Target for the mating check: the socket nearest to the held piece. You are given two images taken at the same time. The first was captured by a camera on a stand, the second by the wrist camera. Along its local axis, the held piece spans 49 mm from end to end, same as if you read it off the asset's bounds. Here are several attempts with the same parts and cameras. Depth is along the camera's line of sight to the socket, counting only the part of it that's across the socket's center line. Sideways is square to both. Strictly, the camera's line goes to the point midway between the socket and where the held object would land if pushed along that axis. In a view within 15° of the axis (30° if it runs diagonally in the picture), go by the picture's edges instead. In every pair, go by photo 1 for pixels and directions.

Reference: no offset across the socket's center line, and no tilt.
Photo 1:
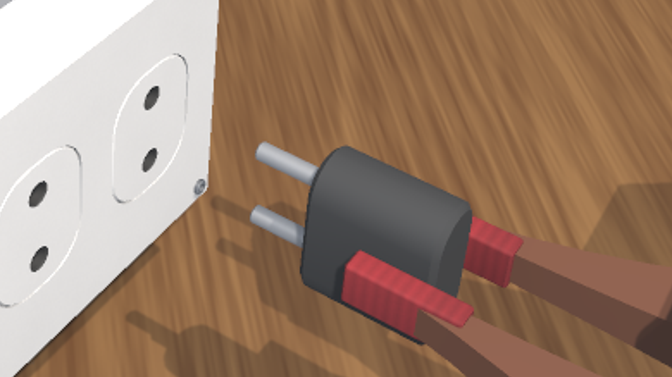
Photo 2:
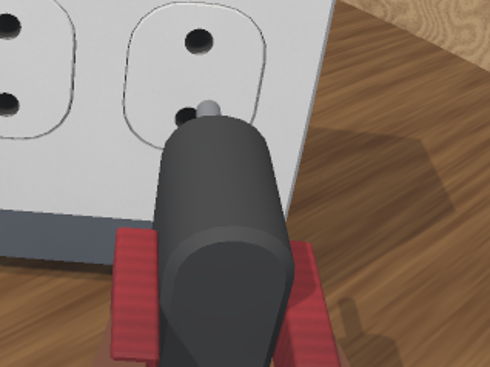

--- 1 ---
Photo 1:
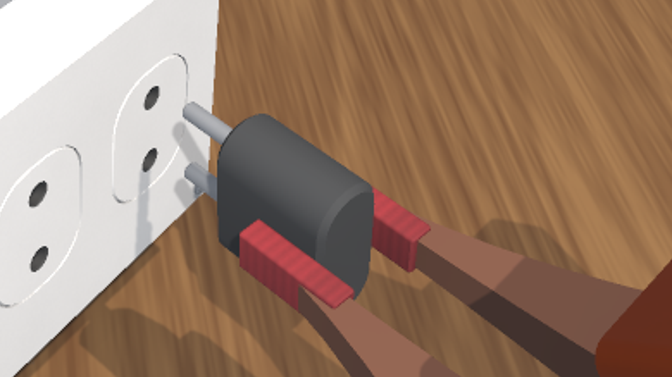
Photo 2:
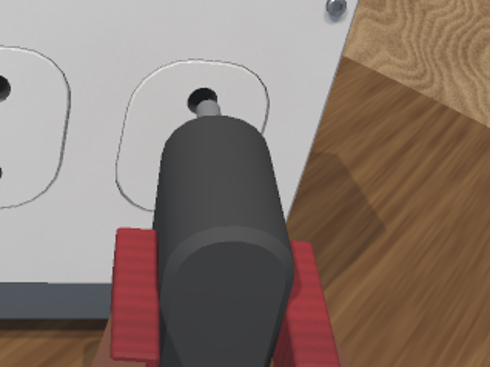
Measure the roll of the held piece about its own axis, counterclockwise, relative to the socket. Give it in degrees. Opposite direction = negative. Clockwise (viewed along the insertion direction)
5
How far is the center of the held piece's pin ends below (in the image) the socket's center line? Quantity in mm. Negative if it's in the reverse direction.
-1.8

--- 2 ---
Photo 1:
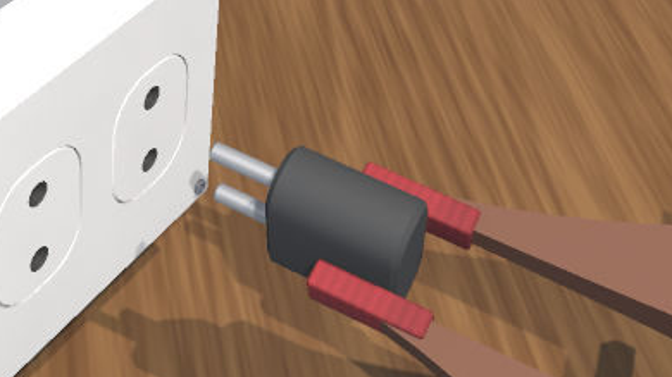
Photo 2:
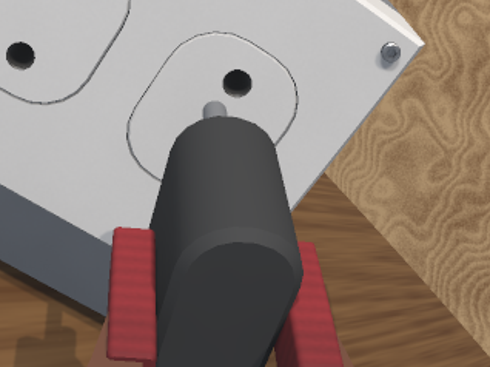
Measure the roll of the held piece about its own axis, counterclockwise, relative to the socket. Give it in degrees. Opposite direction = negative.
19
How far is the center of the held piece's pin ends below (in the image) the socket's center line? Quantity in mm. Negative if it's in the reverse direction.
2.0

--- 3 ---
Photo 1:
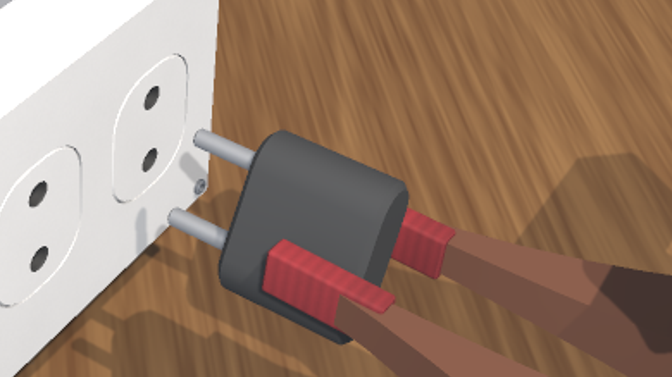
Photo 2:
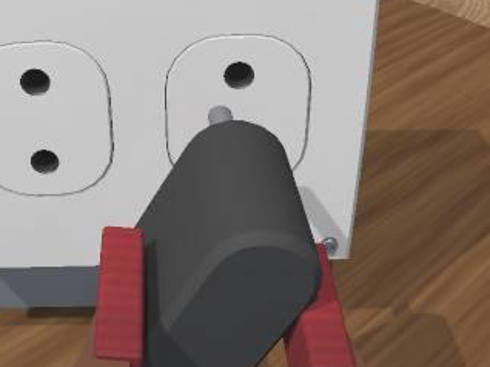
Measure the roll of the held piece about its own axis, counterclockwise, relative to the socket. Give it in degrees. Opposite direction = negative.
-30
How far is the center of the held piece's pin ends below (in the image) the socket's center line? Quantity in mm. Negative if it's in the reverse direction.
6.0
